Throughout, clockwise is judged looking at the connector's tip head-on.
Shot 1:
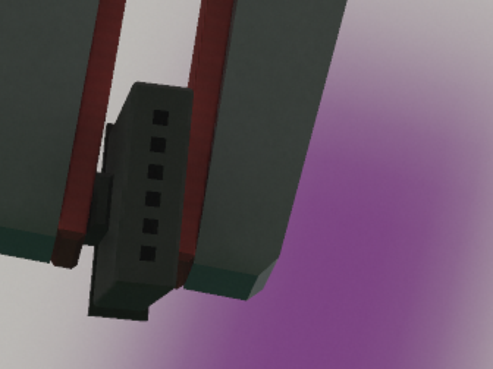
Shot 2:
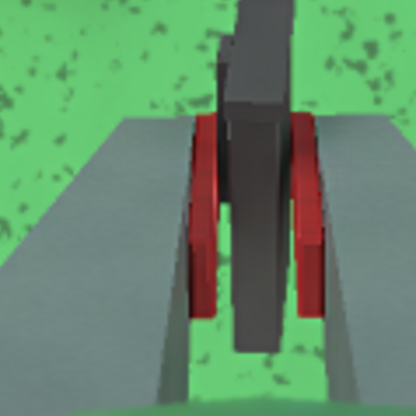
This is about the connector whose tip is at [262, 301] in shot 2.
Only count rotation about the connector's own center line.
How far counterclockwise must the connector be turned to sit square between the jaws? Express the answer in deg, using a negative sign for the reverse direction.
-4.9
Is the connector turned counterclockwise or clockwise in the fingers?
counterclockwise
